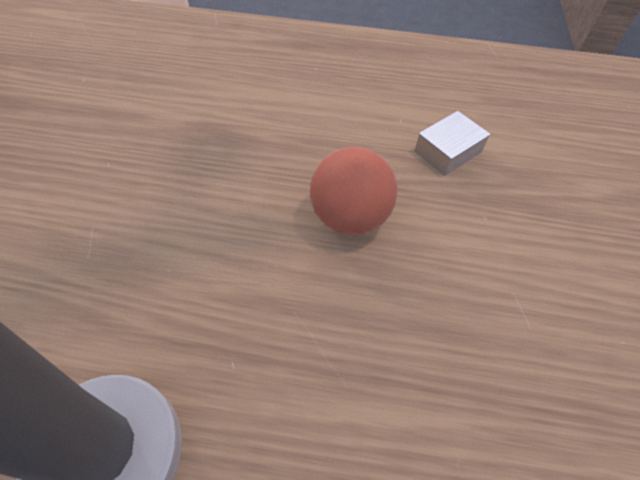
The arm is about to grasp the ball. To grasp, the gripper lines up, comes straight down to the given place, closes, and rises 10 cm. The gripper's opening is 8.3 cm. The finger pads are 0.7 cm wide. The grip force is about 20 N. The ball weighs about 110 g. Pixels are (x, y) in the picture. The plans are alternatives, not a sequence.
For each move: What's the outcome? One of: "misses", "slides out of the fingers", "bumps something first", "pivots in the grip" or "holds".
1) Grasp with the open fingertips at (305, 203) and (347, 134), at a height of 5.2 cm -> slides out of the fingers
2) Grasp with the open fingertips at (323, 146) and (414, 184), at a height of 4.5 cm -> slides out of the fingers
